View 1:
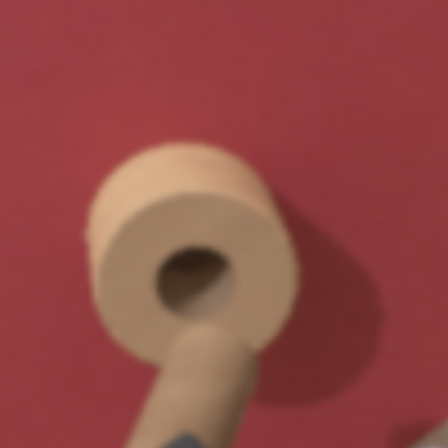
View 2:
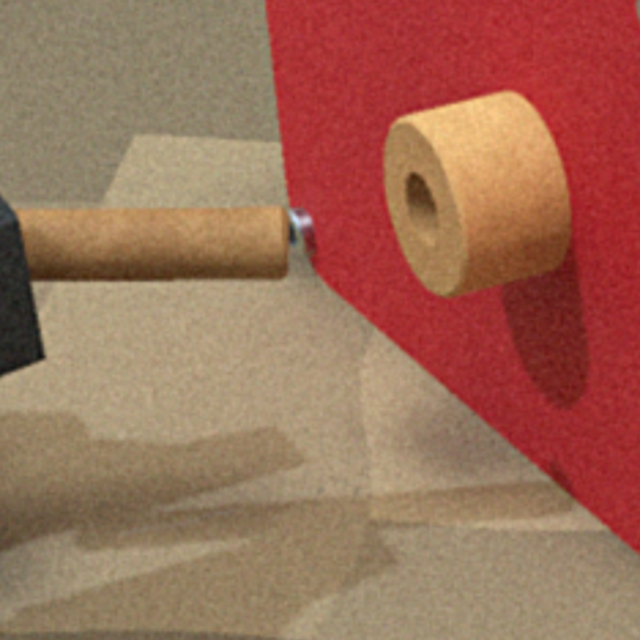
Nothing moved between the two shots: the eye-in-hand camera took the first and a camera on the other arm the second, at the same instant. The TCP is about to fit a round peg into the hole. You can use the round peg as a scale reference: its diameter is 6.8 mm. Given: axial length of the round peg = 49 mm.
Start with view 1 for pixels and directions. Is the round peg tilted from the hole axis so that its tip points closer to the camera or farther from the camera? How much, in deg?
Closer, 5 degrees
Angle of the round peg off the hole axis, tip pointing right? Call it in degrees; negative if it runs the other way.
+23
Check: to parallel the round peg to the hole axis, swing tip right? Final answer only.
No
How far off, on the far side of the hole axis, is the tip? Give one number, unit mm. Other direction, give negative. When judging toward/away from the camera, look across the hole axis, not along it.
0.0
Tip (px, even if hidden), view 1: (216,357)
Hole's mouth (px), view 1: (195,283)
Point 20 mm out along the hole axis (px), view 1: (226,398)
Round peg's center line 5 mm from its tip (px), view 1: (200,397)
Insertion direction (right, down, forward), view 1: [0.05, -0.30, 0.95]
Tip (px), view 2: (288,243)
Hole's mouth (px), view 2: (421,208)
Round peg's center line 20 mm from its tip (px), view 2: (73,245)
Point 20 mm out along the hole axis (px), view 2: (225,259)
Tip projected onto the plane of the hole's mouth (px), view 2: (422,208)
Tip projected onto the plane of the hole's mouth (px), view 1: (196,282)
